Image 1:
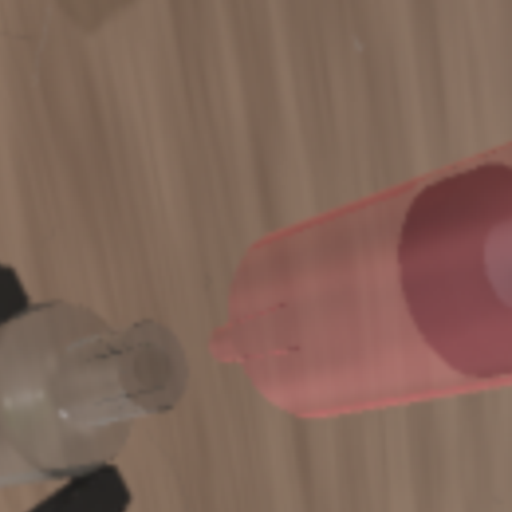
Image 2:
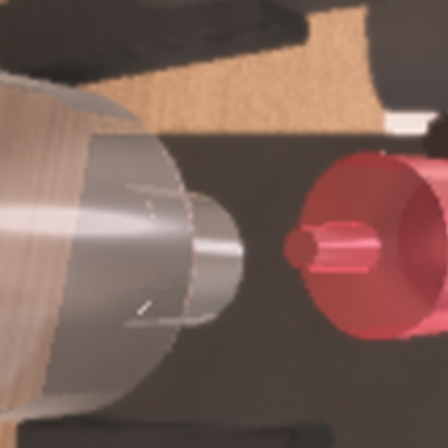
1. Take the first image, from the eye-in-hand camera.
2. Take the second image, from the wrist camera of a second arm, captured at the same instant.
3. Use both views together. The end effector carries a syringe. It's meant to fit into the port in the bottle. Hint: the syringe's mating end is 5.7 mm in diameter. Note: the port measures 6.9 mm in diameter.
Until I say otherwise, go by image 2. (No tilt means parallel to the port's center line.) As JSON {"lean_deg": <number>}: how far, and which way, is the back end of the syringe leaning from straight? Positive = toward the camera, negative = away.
{"lean_deg": 6}
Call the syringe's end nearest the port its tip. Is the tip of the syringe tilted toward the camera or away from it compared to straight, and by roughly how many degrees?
Away from the camera, 6°
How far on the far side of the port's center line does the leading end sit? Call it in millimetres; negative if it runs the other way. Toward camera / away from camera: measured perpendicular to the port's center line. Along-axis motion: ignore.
-3.6
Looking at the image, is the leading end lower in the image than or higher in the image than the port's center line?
Higher
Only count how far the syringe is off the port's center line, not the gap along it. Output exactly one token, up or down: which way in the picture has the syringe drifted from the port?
up
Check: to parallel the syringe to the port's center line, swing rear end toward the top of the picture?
No
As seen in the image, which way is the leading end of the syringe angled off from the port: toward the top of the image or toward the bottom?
bottom
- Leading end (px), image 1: (223, 344)
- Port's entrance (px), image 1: (153, 366)
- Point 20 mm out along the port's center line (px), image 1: (248, 343)
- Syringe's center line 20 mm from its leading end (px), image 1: (322, 317)
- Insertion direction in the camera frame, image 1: [-0.57, 0.13, 0.81]
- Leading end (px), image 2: (301, 247)
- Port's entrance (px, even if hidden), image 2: (187, 258)
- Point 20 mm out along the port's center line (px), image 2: (274, 264)
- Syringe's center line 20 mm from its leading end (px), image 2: (382, 246)
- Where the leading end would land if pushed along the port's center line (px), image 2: (217, 239)
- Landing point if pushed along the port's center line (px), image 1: (130, 368)
